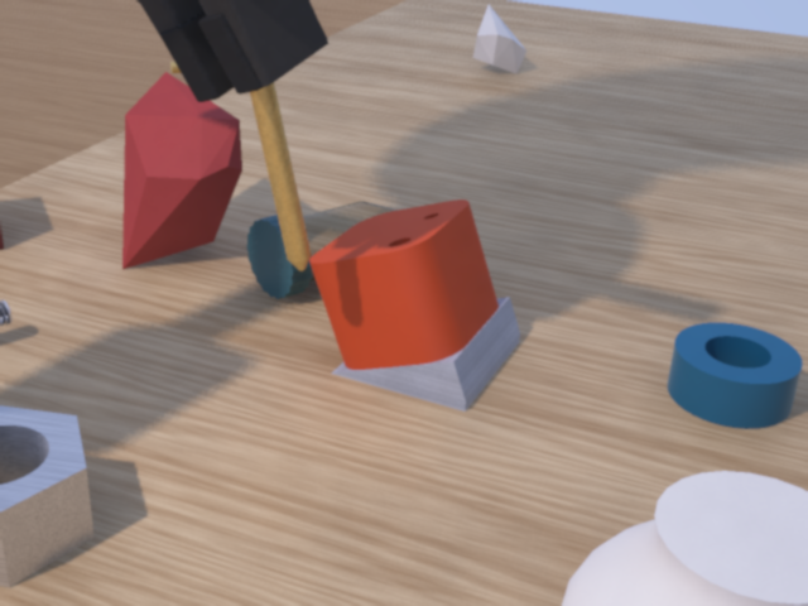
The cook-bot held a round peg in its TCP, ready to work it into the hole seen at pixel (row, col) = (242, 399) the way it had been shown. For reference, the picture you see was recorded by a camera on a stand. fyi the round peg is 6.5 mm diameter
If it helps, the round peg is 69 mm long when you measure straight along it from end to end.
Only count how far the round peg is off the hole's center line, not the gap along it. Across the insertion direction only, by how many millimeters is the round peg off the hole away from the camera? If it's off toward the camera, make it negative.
-13 mm

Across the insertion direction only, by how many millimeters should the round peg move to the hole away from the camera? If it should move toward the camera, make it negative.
+13 mm

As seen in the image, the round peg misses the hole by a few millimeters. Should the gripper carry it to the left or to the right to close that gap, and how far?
To the right, 28 mm

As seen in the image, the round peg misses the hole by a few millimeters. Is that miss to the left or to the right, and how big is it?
To the left, 28 mm

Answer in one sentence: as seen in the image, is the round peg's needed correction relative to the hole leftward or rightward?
Its needed correction is rightward.

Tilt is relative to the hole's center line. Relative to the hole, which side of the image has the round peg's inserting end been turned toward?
Left

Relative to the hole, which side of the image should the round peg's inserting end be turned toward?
Right

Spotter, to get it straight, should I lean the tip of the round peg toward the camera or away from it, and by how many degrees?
Toward the camera, 10.3°

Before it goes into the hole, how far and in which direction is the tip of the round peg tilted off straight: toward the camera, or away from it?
10.3° away from the camera
